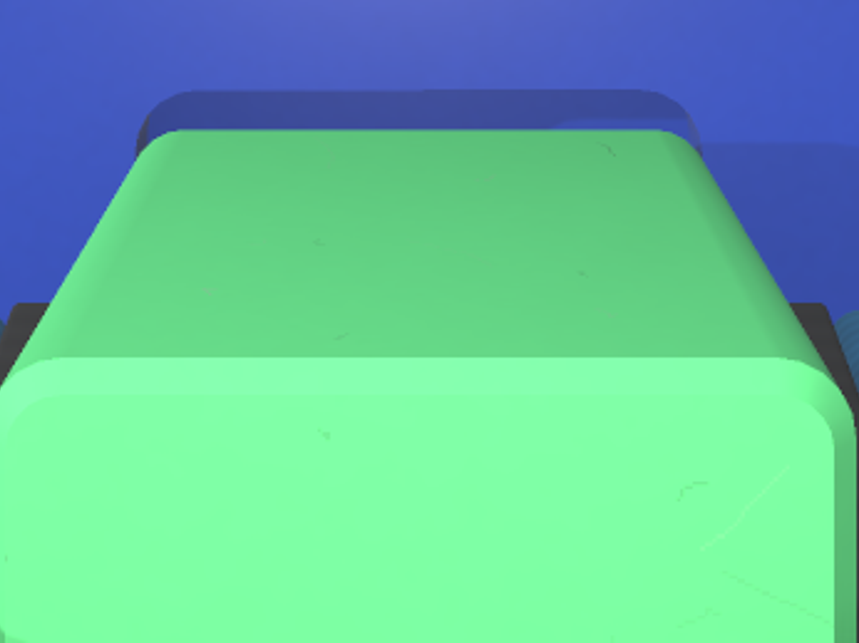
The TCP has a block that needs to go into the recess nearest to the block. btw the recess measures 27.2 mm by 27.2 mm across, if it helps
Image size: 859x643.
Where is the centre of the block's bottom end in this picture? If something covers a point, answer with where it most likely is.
(419, 411)
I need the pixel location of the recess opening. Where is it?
(418, 373)
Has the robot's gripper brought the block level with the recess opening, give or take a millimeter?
no
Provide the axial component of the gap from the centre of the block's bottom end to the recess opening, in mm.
5 mm
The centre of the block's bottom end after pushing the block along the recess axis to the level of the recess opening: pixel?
(418, 377)
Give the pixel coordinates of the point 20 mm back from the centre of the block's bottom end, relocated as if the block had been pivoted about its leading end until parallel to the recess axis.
(423, 616)
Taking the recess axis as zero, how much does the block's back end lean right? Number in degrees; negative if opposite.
0
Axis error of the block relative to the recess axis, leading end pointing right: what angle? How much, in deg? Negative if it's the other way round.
0
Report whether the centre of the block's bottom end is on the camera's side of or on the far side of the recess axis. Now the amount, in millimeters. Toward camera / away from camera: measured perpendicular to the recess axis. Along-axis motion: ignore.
0 mm
